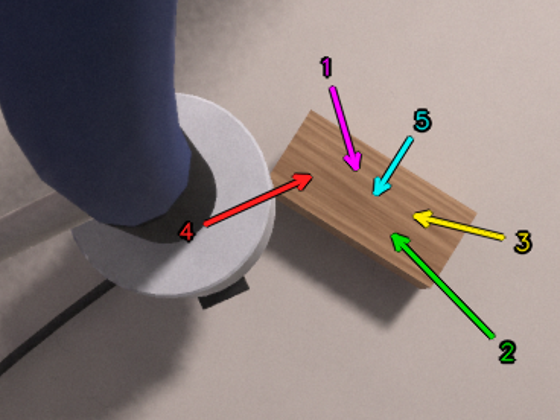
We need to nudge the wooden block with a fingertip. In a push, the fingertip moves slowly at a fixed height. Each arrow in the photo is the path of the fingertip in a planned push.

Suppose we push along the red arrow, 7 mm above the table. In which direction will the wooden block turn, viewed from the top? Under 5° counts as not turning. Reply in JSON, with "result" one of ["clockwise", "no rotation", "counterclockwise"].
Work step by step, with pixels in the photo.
The push goes from [206, 223] to [308, 177].
In the photo, it goes mostly right.
The center of mass is at [367, 203].
The push's line passes above the center of mass.
Pushing right, above the center of mass, turns it clockwise.
Answer: {"result": "clockwise"}
